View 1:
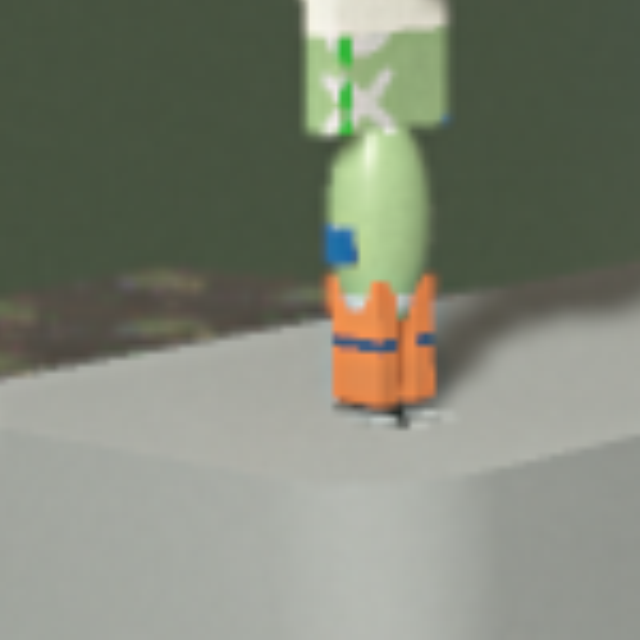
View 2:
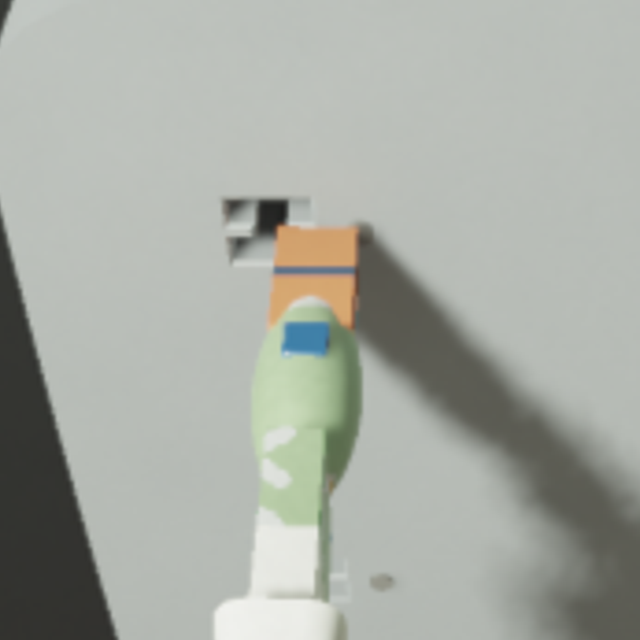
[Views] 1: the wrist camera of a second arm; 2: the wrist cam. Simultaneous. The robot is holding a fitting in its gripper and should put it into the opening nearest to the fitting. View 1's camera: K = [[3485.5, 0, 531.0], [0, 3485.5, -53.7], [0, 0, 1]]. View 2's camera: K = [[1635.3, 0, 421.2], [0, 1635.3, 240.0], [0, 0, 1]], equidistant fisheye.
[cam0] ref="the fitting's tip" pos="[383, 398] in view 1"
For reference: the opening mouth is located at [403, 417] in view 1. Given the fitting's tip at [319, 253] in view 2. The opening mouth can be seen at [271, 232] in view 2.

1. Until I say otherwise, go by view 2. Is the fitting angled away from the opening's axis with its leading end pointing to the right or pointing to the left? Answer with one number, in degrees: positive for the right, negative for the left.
+1

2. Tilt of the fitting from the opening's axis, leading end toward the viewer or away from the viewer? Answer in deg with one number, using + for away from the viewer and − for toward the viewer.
-1

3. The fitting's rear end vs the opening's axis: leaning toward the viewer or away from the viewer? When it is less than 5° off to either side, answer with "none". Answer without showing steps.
none
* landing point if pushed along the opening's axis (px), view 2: [319, 244]
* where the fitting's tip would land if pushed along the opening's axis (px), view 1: [384, 410]
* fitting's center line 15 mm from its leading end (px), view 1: [379, 191]
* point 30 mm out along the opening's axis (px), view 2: [237, 604]

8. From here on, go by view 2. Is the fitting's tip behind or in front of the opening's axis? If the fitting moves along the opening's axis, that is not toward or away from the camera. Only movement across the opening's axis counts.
behind

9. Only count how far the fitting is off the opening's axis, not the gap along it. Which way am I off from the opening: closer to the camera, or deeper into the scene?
Deeper into the scene.
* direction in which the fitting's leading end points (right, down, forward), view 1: [0.02, 1.00, 0.06]
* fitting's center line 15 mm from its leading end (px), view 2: [305, 424]

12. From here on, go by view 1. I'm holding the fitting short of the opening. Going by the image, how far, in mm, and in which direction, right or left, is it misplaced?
1.3 mm, left

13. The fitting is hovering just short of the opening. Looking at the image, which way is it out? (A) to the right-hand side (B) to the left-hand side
B
